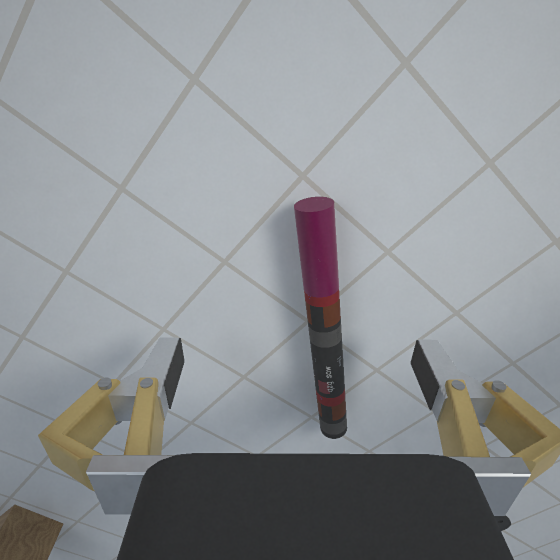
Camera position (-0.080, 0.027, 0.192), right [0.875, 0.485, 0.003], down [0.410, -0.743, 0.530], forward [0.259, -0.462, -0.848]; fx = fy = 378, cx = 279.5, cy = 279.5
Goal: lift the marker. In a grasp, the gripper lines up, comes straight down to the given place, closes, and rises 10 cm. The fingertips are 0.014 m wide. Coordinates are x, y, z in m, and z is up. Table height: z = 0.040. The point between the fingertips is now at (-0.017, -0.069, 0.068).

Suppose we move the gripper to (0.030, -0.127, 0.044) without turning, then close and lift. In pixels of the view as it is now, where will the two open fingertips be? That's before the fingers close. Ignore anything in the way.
(230, 415) and (400, 416)

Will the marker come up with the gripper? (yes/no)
yes

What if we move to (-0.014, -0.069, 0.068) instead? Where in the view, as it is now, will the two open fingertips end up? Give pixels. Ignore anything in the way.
(190, 352) and (419, 354)

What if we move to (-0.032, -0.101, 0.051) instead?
(138, 357) and (337, 358)

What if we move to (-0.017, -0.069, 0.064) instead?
(184, 343) and (410, 345)
